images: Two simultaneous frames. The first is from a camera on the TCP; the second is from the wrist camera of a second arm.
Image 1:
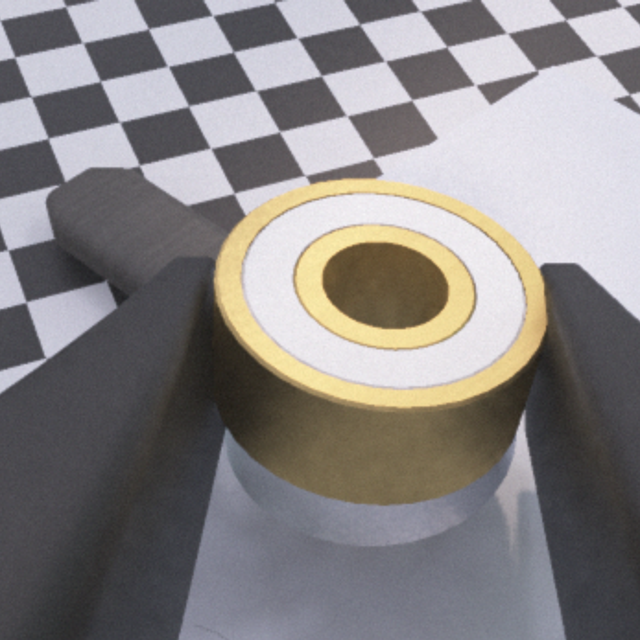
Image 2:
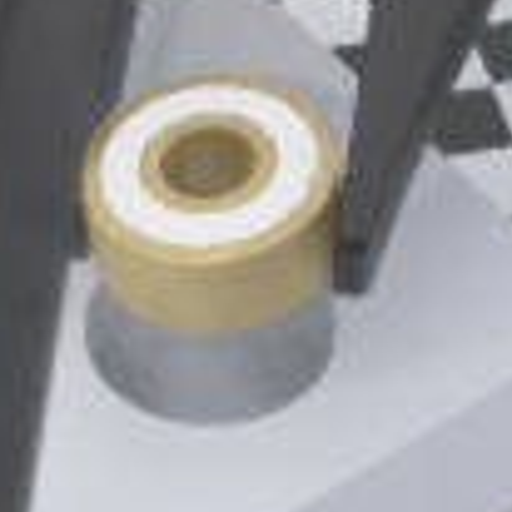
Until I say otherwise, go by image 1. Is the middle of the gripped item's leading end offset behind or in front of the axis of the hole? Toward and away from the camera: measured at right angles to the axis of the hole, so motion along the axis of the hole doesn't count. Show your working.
Image 1: leading end at [369, 382], hole at [370, 426]
Image 2: leading end at [219, 235], hole at [210, 325]
Let g be the gap along the axis, d the offset away from image 1's camera, and s the offset to the right in image 1
s ≈ -0.2 mm
In image 1 it looks 3.8 mm out along the axis: 0.64 g + 0.77 d = 3.8
In image 2 it looks 9.8 mm out along the axis: 0.65 g - 0.75 d + 0.11 s = 9.8
Solving: g = 10.6 mm, d = -3.9 mm
Answer: In front
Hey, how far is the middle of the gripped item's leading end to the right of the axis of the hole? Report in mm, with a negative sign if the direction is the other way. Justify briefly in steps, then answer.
Leading end at [369, 382], hole at [370, 426]
Gap along the axis ≈ 10.7 mm
Pushed straight in, it lands at [368, 457]
Its miss has a component of 1.9 px to the left
Scale that way ≈ 10.49 px/mm
Offset = 1.9 / 10.49 = 0.2 mm
Answer: -0.2
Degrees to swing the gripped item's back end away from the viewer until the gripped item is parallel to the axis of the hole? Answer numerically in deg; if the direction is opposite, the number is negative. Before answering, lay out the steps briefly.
If it were straight, the gripped item would be seen about 42° from end-on
It's seen about 44° from end-on
Its back end leans 44 - 42 = 2° away from the viewer, so its leading end points toward the viewer
Answer: -2
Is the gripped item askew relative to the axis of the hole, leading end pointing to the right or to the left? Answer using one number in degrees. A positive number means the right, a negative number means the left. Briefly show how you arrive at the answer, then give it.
Leading end at [369, 382]
10 mm back along its center line: [383, 298]
If it were straight, that would be at [369, 300]
The difference has a component of 13.7 px to the right
At about 12.29 px/mm, that's 13.7 / 12.29 = 1.1 mm
Its back end leans asin(1.1 / 10) = 6° that way, so its leading end points to the left
Answer: -6
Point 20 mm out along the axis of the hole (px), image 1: [372, 273]
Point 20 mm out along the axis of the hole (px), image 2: [213, 201]
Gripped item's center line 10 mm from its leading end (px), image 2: [210, 172]
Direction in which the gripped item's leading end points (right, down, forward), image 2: [0.05, 0.71, 0.71]
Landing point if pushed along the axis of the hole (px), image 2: [218, 299]
